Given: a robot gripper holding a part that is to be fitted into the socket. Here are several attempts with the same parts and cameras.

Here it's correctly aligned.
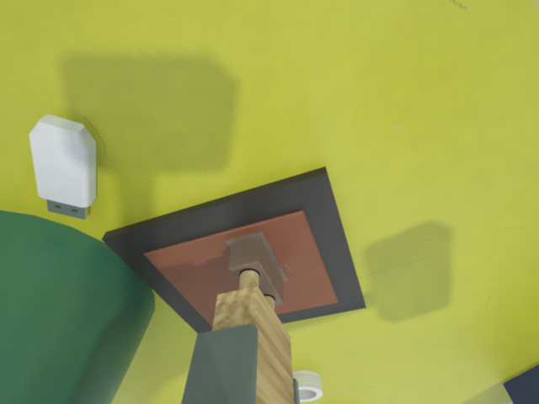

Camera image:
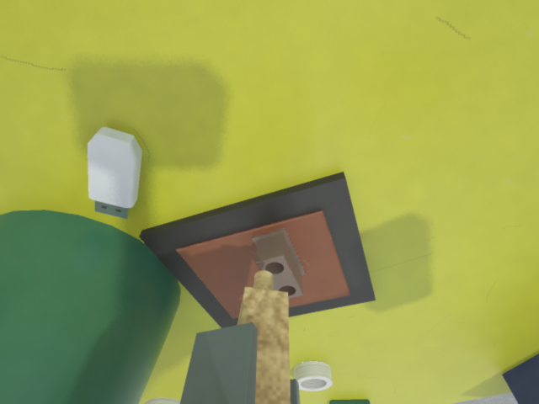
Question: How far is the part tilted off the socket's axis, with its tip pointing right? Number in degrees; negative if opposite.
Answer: 2
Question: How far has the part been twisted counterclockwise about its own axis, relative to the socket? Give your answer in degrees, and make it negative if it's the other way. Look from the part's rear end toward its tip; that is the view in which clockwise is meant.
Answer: -30
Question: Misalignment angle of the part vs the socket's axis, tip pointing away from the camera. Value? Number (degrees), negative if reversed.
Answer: 1
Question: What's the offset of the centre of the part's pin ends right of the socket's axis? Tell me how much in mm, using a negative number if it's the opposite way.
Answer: -9.3
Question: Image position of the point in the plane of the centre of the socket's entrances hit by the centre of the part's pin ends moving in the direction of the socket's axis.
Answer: x=261, y=268

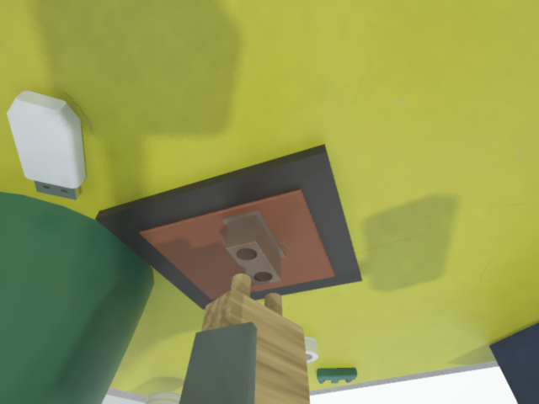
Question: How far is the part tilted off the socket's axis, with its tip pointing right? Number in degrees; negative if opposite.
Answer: 1
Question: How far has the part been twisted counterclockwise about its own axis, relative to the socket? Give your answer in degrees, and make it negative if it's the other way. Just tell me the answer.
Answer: 24
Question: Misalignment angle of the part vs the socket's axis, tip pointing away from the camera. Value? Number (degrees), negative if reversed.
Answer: 7
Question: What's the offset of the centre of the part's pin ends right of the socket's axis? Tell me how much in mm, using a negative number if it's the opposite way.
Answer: 1.3
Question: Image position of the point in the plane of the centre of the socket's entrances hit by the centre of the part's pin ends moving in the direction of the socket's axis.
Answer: x=258, y=273
